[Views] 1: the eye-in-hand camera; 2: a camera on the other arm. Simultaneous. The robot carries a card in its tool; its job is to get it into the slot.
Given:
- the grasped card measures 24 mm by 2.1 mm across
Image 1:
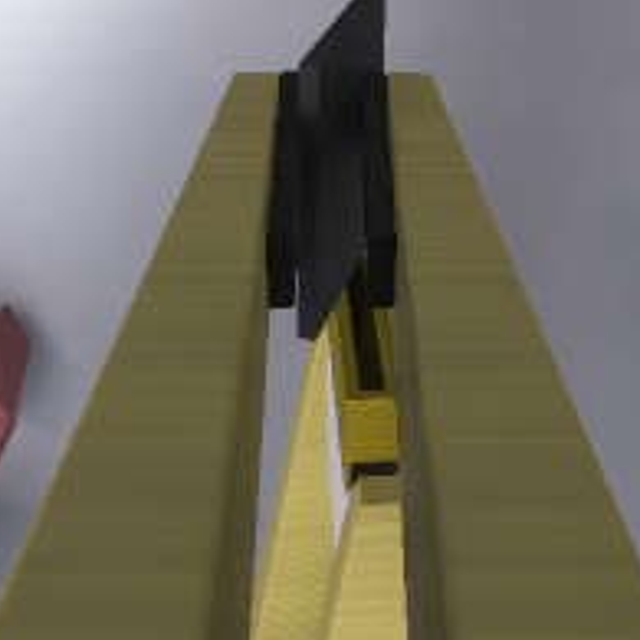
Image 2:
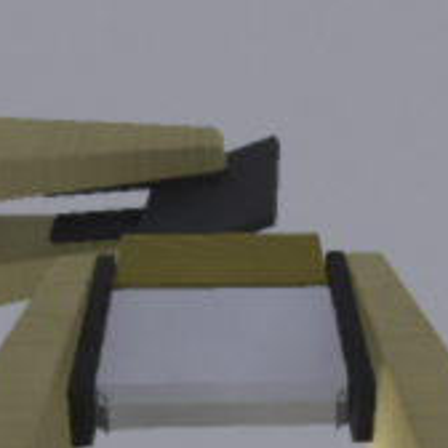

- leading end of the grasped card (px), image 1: (341, 277)
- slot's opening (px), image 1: (362, 312)
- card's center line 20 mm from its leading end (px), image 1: (343, 120)
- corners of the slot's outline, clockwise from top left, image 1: (341, 247), (364, 246), (386, 387), (360, 388)
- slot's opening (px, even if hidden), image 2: (220, 253)
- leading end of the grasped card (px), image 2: (200, 245)
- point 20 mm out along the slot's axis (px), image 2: (219, 194)
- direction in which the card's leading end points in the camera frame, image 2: [-0.05, 0.42, -0.91]
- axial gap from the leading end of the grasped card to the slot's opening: 8 mm
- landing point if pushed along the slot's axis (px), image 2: (199, 271)
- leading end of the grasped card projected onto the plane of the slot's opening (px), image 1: (340, 331)
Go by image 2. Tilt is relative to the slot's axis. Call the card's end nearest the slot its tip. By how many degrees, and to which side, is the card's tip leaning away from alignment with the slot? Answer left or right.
4 degrees, left
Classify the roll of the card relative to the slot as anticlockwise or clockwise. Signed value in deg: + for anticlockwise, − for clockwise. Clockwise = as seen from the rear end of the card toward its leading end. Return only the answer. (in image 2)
-22
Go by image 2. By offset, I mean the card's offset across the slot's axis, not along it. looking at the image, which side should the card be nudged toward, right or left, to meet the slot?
right
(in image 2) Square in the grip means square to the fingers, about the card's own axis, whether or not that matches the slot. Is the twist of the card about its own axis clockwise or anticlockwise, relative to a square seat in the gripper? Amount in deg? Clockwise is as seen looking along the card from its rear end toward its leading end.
18 degrees clockwise
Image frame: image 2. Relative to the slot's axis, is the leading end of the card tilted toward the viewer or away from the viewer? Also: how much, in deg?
1 degree away
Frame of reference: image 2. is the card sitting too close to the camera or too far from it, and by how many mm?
too far from the camera, 3 mm
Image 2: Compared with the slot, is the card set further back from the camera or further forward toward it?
Further back
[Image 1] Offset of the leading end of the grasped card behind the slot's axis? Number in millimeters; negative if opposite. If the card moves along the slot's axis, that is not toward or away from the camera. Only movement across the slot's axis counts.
-3
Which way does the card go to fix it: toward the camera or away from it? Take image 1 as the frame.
Away from the camera, 3 mm.
